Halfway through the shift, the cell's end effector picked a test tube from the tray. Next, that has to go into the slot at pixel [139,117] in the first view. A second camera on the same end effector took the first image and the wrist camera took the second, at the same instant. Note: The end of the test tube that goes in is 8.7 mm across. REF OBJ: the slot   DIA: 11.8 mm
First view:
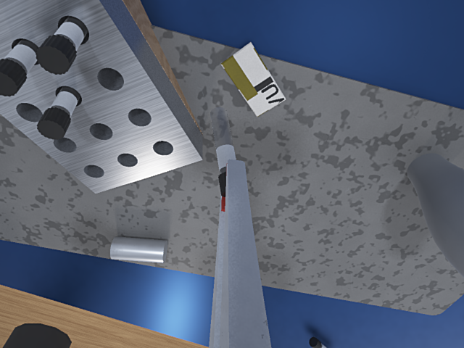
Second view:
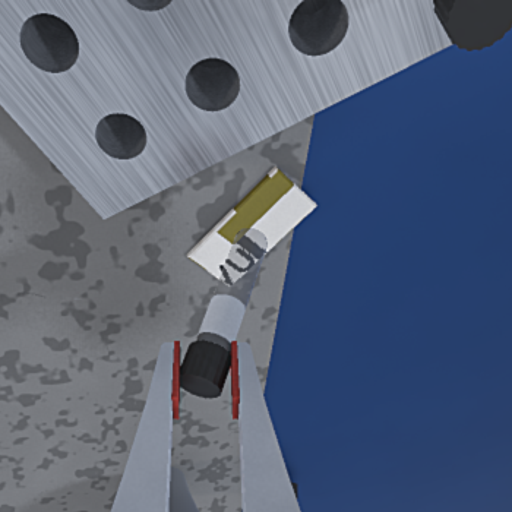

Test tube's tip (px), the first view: [218, 111]
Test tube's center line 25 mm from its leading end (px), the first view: [225, 154]
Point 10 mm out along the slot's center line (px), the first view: [137, 129]
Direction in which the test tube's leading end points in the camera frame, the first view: [-0.17, -0.91, 0.38]
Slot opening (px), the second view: [212, 85]
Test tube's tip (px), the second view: [252, 238]
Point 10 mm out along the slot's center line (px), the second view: [212, 110]
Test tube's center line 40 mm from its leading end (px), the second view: [205, 367]
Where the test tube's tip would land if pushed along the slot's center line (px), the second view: [252, 232]
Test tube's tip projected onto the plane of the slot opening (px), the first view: [218, 108]

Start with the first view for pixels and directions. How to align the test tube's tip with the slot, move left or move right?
Left

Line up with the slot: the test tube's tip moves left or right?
Left

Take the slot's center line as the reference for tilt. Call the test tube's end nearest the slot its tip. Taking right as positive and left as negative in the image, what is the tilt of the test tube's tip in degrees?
-9.6°

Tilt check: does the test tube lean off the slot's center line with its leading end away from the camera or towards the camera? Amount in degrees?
Towards, 17.8 deg

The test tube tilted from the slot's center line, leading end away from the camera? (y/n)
No

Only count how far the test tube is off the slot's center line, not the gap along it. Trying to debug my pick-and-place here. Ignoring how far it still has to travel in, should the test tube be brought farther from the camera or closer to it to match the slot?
Farther

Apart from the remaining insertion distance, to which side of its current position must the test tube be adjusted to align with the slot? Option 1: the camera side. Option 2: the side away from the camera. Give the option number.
2

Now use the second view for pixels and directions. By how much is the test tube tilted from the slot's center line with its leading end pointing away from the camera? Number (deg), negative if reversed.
-8.1

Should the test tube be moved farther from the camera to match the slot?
No

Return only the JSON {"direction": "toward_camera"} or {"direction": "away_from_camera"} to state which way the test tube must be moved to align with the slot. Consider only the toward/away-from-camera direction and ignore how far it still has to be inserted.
{"direction": "toward_camera"}
